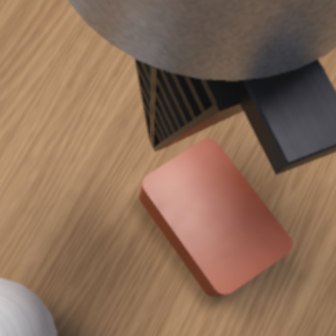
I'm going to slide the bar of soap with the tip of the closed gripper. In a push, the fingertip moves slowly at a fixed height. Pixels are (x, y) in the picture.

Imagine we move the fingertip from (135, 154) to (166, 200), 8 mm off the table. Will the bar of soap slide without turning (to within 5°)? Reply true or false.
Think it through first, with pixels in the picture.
In the picture, it goes mostly down.
The center of mass is at (211, 218).
The push's line passes left of the center of mass.
Pushing down, left of the center of mass, turns it counterclockwise.
Answer: false
